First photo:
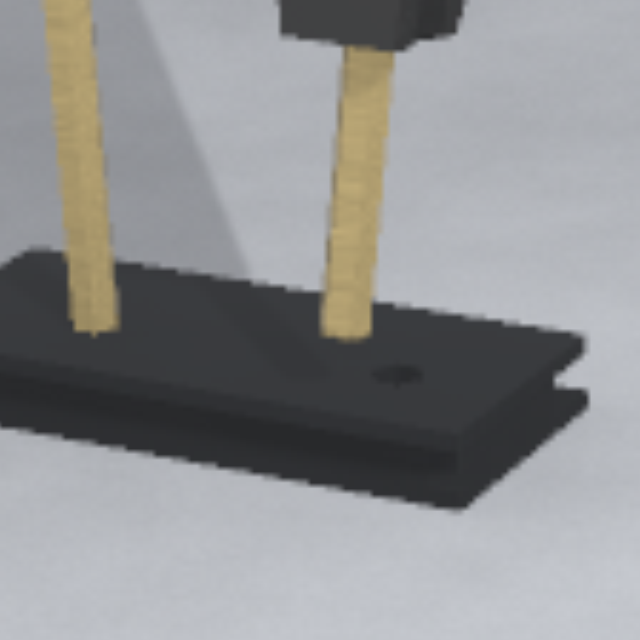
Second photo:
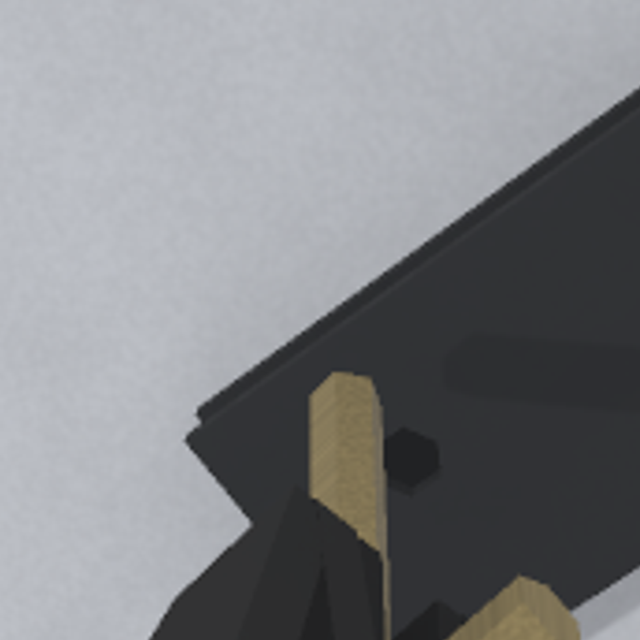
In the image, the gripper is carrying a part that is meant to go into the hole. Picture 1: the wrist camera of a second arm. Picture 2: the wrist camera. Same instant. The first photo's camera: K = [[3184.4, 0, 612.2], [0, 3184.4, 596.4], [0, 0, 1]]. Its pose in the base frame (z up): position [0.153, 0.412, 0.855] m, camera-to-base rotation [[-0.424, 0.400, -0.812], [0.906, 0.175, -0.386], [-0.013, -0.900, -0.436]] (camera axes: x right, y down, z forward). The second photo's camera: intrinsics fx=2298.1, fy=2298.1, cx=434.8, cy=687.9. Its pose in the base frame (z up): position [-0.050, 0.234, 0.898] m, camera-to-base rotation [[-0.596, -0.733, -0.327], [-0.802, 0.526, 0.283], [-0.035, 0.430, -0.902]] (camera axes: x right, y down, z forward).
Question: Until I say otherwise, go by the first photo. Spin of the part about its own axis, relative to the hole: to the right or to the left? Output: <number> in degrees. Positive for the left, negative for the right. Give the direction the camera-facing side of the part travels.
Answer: -10
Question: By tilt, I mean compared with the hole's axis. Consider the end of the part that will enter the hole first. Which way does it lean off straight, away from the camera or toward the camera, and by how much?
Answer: Toward the camera, 8°
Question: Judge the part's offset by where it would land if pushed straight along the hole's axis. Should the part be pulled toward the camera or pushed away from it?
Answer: pushed
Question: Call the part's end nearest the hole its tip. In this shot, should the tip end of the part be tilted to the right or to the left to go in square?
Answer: It should be tilted to the right.
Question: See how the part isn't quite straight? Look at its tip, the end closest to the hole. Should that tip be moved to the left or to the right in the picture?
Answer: Right
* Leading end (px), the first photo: [344, 334]
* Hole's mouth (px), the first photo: [397, 374]
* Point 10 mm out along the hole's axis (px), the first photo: [392, 274]
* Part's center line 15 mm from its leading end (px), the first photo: [358, 172]
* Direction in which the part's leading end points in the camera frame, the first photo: [-0.11, 0.95, 0.29]
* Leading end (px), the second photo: [346, 400]
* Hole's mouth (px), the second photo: [407, 462]
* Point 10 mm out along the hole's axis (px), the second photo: [400, 512]
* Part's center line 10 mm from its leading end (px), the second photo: [347, 475]
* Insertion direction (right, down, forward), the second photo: [0.04, -0.43, 0.90]
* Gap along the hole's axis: 6.6 mm
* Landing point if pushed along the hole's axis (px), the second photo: [353, 370]
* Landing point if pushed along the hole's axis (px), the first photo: [347, 401]
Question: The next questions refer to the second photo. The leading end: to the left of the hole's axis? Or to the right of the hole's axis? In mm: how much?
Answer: 4.9 mm left
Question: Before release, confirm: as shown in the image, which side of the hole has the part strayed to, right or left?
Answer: Left
